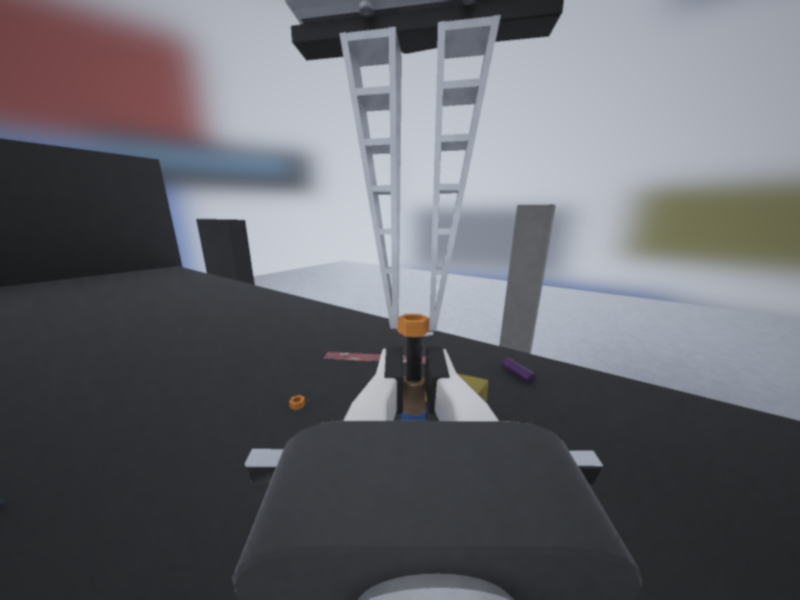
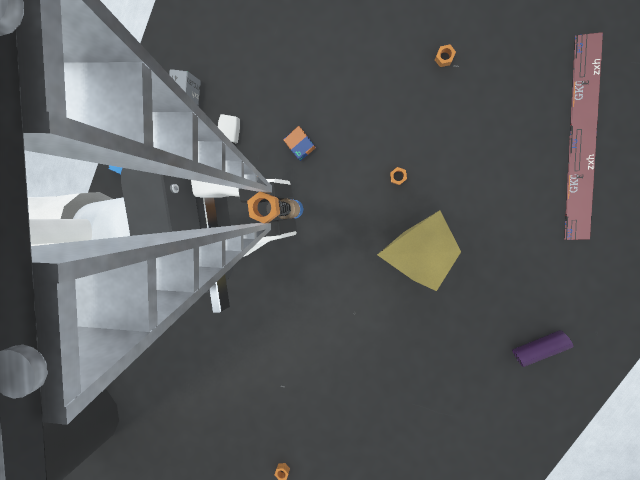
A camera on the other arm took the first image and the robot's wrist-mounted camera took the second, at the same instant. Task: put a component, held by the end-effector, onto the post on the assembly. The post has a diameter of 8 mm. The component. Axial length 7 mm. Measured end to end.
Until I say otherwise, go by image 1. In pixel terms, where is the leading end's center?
[413, 331]
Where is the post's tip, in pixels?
[414, 334]
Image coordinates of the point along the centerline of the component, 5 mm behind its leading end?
[413, 321]
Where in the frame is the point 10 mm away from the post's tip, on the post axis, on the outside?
[415, 313]
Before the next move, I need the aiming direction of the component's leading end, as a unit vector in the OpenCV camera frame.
[0.00, 0.97, 0.24]
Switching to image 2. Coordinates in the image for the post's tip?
[273, 208]
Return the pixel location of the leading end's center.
[266, 207]
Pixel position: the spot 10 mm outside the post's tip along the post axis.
[267, 208]
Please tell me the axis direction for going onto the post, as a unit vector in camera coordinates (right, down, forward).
[0.10, -0.10, 0.99]
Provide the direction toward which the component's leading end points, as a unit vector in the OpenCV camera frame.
[0.10, -0.10, 0.99]
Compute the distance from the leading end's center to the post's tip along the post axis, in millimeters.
2.2 mm
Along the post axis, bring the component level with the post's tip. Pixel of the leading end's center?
[267, 207]
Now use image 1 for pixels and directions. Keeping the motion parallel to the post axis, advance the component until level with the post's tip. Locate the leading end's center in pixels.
[413, 336]
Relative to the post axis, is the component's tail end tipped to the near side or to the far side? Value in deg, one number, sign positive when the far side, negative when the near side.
0
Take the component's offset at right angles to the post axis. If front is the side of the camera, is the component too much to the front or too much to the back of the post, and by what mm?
Too much to the front, 3.0 mm.
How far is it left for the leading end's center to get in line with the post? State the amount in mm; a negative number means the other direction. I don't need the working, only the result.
-0.6
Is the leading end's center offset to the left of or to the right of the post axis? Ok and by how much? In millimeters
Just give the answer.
Left, 0.6 mm
